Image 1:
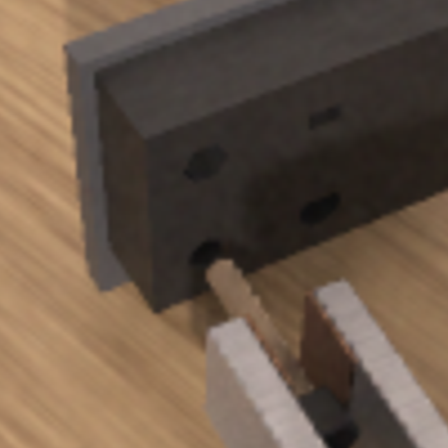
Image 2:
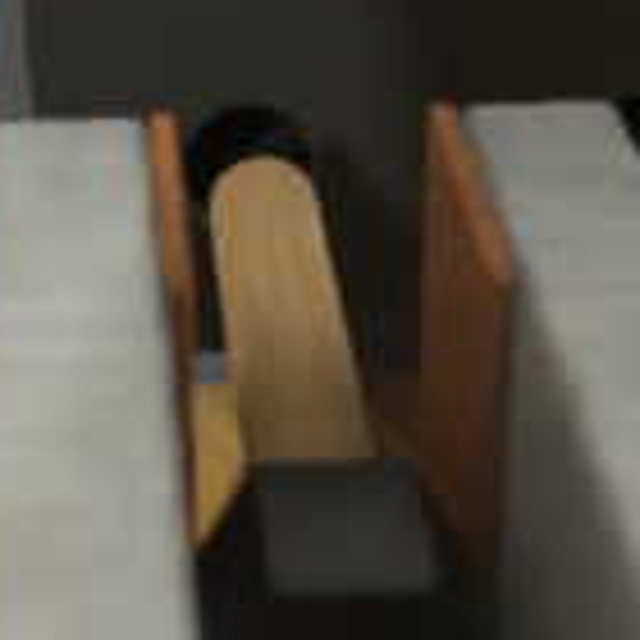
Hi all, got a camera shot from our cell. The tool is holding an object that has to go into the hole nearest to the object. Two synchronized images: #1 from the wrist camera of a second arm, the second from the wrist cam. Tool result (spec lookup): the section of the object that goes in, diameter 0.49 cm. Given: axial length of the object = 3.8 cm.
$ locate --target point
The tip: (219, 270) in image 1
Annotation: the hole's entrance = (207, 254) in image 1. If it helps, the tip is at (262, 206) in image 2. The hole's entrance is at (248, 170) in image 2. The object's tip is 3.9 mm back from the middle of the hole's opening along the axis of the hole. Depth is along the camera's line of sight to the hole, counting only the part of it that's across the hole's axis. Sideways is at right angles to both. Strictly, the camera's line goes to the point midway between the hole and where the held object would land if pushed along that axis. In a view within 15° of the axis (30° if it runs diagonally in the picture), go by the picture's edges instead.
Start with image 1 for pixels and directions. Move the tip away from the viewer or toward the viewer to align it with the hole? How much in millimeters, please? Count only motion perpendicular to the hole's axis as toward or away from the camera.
0 mm
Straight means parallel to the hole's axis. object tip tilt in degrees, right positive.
2
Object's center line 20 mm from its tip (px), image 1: (277, 360)
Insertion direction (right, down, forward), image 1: [-0.49, -0.73, 0.47]
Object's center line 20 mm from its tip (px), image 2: (302, 422)
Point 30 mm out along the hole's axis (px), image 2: (344, 496)
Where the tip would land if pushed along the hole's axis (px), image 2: (252, 172)
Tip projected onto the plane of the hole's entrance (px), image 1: (208, 254)
